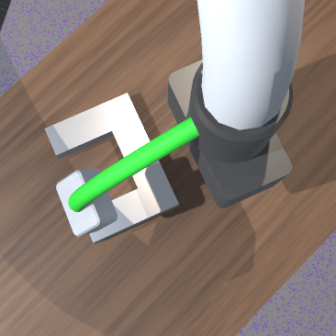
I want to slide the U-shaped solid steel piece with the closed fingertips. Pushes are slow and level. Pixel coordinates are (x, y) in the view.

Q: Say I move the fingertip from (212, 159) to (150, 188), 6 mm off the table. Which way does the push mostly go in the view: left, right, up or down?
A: left

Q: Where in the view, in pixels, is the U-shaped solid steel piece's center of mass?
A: (118, 164)

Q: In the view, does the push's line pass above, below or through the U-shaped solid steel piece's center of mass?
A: Below it

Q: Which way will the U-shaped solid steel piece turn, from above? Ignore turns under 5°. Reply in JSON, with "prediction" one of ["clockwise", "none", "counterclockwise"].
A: {"prediction": "clockwise"}
